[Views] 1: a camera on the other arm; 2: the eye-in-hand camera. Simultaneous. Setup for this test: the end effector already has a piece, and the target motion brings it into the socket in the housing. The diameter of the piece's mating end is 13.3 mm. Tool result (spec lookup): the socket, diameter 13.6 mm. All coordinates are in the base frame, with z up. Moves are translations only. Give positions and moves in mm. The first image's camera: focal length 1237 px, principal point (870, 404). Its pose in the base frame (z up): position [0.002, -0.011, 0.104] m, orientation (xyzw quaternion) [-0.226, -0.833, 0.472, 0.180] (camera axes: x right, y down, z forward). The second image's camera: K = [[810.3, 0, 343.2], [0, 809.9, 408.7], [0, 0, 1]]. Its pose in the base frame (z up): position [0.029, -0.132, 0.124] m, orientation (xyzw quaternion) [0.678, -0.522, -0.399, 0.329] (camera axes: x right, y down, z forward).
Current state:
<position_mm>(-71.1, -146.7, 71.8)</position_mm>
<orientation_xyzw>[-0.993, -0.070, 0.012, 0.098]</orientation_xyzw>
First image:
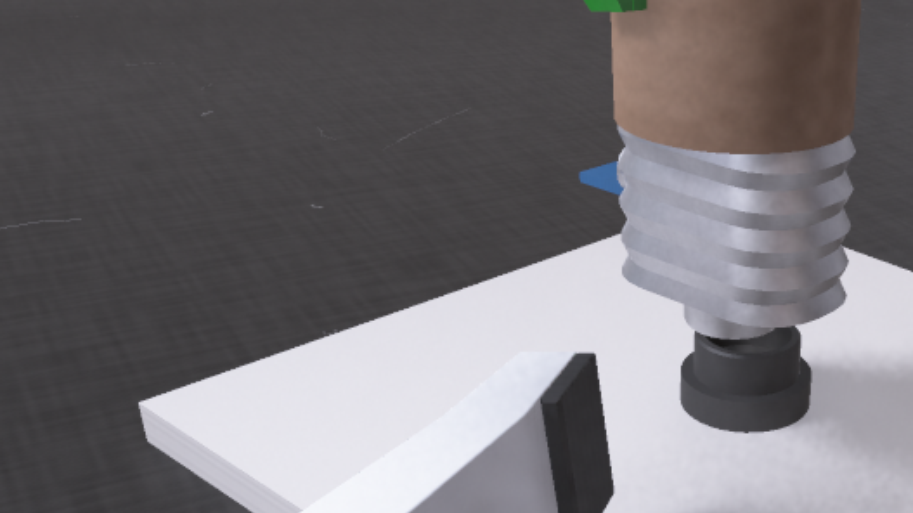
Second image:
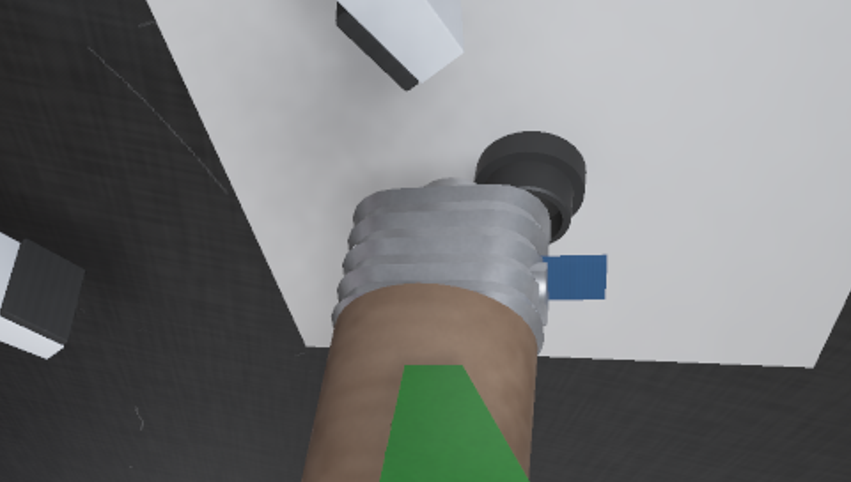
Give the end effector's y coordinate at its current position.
-146.7

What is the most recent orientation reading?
[-0.993, -0.070, 0.012, 0.098]

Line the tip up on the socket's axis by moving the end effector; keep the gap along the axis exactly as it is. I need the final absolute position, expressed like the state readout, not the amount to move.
(-82.0, -161.4, 71.8)
